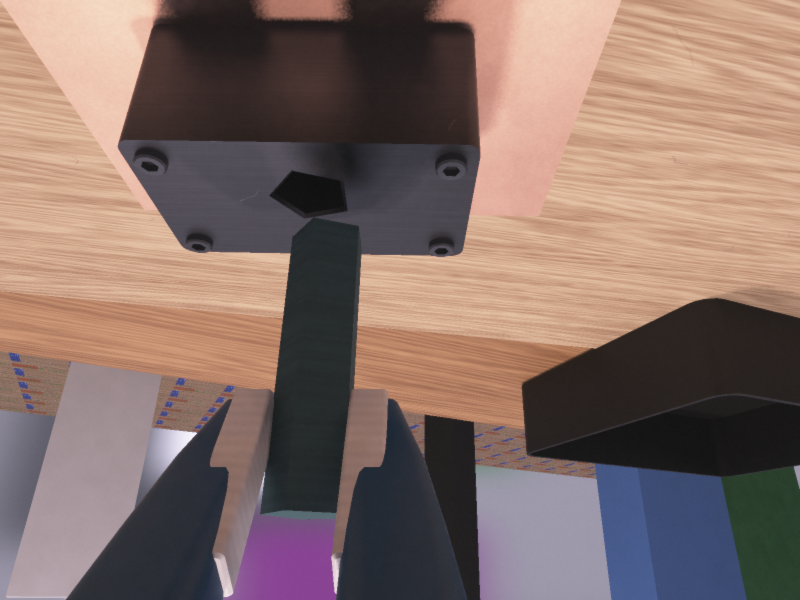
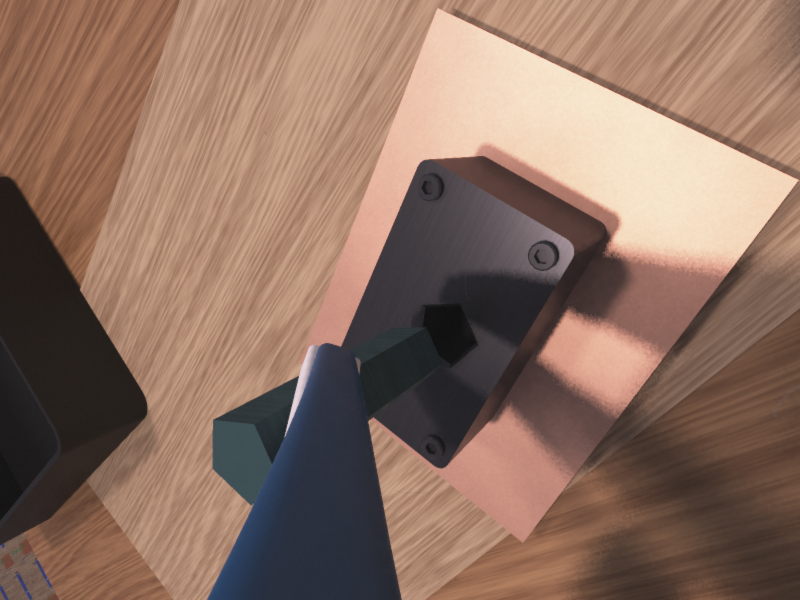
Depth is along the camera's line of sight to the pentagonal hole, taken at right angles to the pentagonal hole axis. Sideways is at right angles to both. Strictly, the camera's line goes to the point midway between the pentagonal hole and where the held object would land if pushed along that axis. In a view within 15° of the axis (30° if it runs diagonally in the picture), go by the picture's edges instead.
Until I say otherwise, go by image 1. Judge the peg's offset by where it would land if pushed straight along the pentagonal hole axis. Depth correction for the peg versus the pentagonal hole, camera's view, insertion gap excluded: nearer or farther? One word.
nearer
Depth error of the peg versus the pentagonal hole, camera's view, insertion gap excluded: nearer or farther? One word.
farther
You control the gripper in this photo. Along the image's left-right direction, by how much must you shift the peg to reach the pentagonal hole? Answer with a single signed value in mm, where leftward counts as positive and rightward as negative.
+4.7 mm
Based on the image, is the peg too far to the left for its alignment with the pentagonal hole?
No
